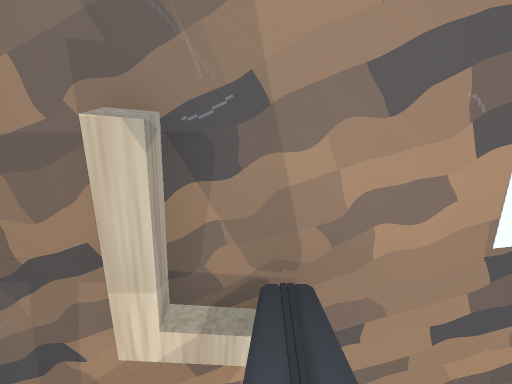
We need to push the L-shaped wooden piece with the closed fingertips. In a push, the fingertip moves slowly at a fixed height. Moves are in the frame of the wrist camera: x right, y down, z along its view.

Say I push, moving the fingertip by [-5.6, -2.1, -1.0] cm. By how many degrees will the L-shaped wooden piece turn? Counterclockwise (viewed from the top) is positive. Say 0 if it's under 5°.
14
